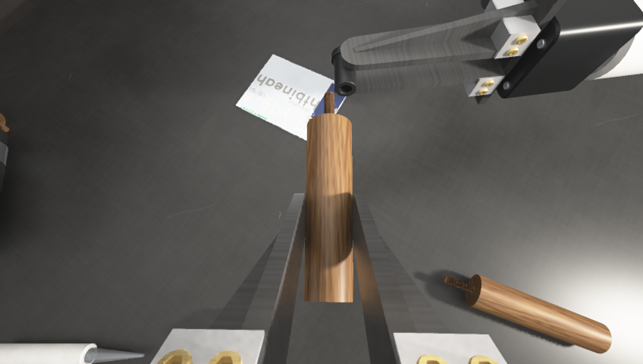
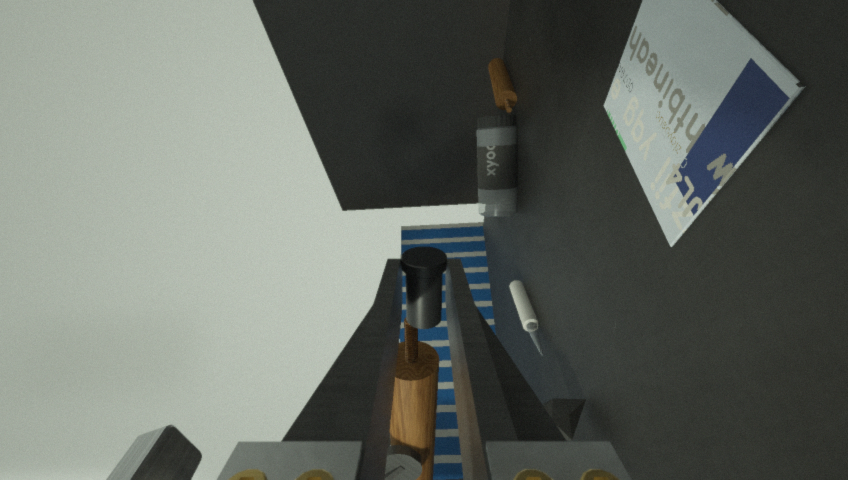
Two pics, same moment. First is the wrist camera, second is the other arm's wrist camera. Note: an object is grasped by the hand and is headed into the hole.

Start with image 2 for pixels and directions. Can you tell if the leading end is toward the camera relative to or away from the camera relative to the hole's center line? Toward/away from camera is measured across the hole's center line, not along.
away
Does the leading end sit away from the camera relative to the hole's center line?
yes
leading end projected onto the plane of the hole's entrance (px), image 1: (329, 83)
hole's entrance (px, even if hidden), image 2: (424, 318)
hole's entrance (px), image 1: (345, 89)
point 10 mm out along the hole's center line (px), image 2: (424, 339)
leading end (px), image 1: (329, 94)
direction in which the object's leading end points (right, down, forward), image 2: [0.00, -0.90, -0.44]
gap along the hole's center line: 8 mm
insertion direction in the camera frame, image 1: [-0.01, -0.93, 0.38]
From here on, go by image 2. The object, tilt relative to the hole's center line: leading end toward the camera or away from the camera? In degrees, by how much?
1° toward
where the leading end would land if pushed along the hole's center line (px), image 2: (410, 303)
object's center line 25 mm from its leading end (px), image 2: (411, 364)
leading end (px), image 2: (411, 319)
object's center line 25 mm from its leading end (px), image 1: (329, 131)
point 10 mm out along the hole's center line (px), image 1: (346, 103)
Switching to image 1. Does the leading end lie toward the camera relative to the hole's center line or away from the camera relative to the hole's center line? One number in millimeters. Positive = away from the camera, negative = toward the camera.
-6
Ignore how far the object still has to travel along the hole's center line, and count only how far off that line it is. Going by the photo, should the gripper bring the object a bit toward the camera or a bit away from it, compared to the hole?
A bit away from the camera, 6 mm.
